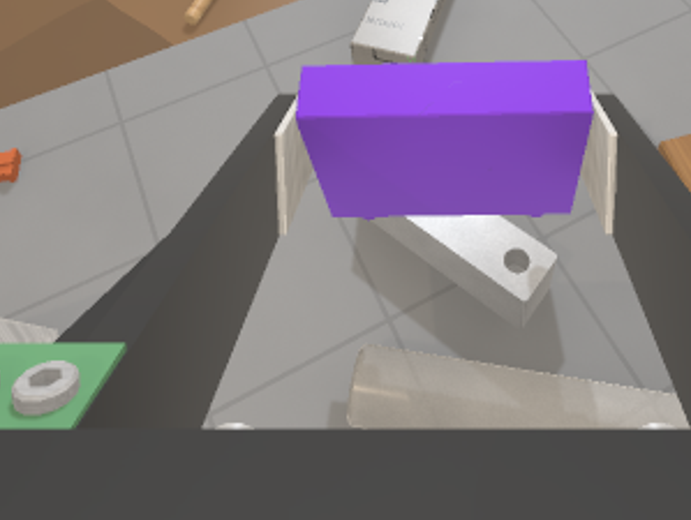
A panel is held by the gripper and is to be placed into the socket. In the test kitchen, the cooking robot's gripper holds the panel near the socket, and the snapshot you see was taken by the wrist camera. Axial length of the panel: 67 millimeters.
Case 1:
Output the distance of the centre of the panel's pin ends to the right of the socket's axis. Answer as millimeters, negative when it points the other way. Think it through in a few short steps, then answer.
Lower end at [452, 208], socket at [451, 215]
Gap along the axis ≈ 12.2 mm
Pushed straight in, it lands at [451, 228]
Its miss has a component of 0.7 px to the right
Scale that way ≈ 3.31 px/mm
Offset = 0.7 / 3.31 = 0.2 mm
So: +0.2
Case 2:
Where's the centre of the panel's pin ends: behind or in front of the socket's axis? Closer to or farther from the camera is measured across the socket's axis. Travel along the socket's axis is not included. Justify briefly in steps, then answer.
Lower end at [452, 208], socket at [451, 215]
Gap along the axis ≈ 12.2 mm
Pushed straight in, it lands at [451, 228]
Its miss has a component of 13.4 px toward the viewer
Scale that way ≈ 3.05 px/mm
Offset = 13.4 / 3.05 = 4.4 mm
So: In front
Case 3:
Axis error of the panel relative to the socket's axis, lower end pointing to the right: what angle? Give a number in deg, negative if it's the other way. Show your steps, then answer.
Lower end at [452, 208]
50 mm back along its center line: [446, 124]
If it were straight, that would be at [453, 106]
The difference has a component of 7.2 px to the left
At about 4.15 px/mm, that's 7.2 / 4.15 = 1.7 mm
Its tail end leans asin(1.7 / 50) = 2° that way, so its lower end points to the right
So: +2
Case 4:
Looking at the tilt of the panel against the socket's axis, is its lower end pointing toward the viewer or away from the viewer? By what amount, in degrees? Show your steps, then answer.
If it were straight, the panel would be seen about 29° from end-on
It's seen about 23° from end-on
Its tail end leans 29 - 23 = 6° toward the viewer, so its lower end points away from the viewer
So: 6° away
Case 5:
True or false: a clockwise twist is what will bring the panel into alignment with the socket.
True
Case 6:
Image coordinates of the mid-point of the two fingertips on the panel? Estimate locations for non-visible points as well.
[446, 125]
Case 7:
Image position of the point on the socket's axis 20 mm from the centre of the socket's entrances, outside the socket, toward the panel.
[451, 180]
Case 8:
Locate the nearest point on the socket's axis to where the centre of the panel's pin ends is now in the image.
[451, 194]
